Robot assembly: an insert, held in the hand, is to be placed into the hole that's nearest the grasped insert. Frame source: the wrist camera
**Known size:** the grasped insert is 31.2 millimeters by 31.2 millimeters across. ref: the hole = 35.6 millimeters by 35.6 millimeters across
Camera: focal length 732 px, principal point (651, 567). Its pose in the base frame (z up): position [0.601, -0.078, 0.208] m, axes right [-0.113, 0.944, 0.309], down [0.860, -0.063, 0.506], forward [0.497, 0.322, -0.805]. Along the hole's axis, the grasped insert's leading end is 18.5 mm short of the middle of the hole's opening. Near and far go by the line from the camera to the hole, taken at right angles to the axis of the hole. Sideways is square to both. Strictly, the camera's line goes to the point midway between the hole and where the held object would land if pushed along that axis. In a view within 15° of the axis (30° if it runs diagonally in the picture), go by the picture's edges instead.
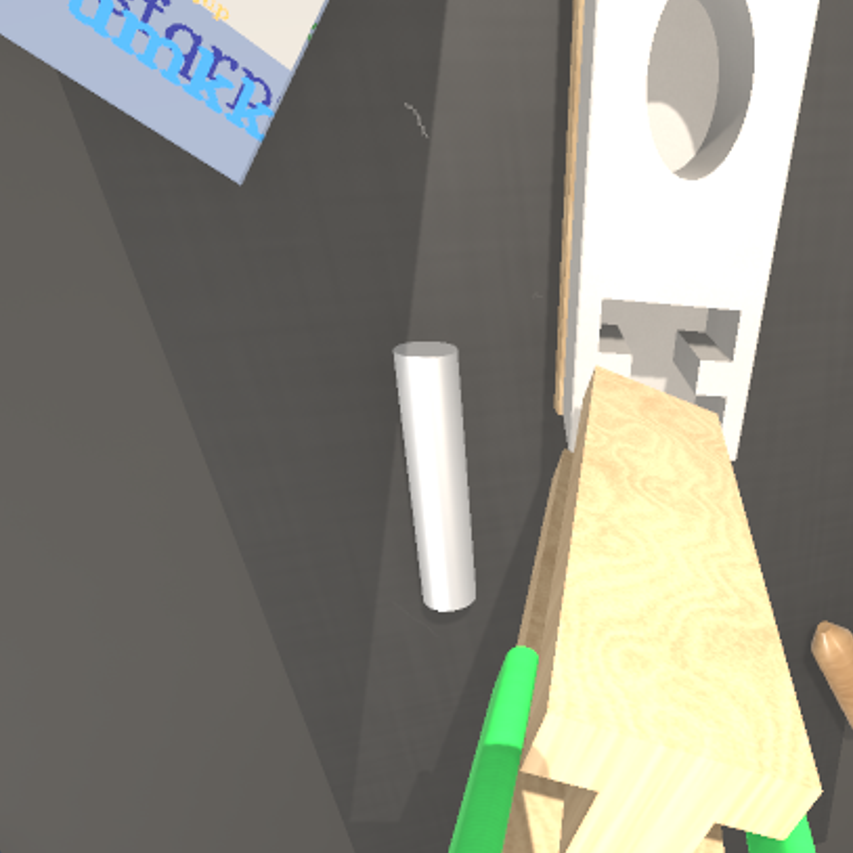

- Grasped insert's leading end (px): (633, 447)
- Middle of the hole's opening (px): (664, 375)
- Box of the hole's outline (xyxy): [592, 299, 738, 442]
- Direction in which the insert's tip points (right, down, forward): [-0.02, -0.53, 0.85]
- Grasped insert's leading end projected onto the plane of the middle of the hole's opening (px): (623, 421)
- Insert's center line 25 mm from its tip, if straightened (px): (648, 489)
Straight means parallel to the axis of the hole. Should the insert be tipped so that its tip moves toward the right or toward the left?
Its tip should move toward the left.
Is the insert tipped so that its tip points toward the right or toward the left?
Its tip points toward the right.
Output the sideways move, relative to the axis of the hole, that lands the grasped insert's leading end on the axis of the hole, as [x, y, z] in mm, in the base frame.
[-13.2, 9.4, 1.5]
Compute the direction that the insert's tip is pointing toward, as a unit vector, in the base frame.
[-0.03, 0.28, -0.96]
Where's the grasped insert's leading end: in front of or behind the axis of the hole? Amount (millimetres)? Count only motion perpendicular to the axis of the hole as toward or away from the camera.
6.5 mm behind
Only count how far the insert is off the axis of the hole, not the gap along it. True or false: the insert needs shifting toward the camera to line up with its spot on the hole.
True
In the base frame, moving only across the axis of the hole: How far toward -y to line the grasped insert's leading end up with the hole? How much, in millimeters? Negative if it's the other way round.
-9.4
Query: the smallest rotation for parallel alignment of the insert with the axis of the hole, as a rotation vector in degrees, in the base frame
[-8, -2, 0]
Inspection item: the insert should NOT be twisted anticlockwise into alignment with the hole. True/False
False
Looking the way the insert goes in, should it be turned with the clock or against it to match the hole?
Against it
